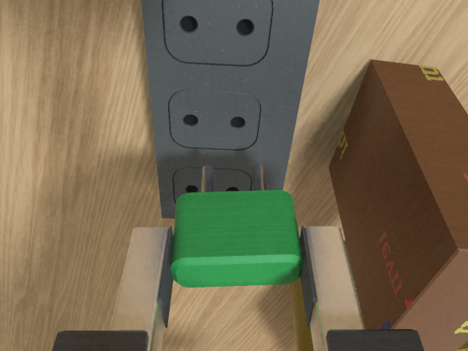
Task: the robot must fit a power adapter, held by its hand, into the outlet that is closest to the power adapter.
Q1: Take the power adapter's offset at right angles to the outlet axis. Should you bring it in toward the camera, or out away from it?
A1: In toward the camera
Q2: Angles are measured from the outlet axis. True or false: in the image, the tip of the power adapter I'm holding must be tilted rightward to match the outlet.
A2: True
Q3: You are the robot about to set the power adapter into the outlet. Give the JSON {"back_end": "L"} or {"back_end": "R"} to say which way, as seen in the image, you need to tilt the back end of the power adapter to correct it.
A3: {"back_end": "L"}
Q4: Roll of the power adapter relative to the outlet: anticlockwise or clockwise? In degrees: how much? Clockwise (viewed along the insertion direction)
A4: anticlockwise, 4°
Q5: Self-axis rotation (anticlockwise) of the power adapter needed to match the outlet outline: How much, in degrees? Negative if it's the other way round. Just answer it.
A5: -4
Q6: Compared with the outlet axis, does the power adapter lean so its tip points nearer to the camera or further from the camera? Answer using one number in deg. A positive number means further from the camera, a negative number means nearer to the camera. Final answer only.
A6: 0
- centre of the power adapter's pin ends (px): (232, 167)
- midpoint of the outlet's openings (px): (214, 121)
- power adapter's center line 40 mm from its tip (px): (236, 255)
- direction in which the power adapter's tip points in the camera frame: [-0.03, -0.70, 0.71]
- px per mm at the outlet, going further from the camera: 2.0
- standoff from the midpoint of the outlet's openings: 19.7 mm
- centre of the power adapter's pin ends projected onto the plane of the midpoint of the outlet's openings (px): (232, 135)
